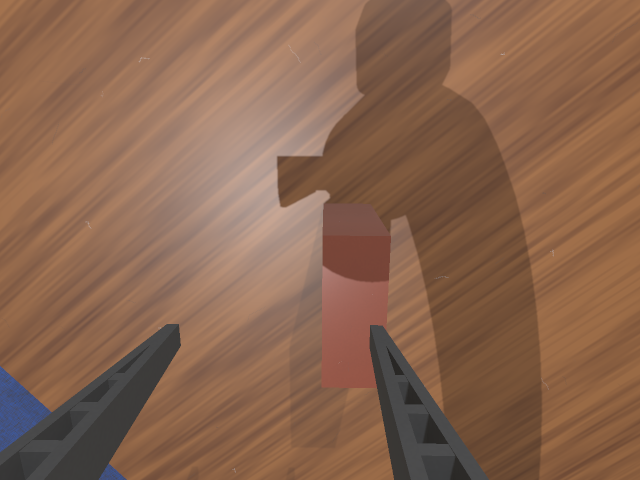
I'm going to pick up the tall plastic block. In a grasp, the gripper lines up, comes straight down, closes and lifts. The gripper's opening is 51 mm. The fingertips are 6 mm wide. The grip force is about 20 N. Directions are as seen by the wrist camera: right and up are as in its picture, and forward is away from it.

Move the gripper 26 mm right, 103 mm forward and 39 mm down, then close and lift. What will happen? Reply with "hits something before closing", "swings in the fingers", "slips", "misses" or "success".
misses

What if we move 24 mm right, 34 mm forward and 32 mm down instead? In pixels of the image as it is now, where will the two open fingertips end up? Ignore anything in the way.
(281, 403) and (427, 404)

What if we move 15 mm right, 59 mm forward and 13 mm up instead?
(264, 271) and (387, 271)
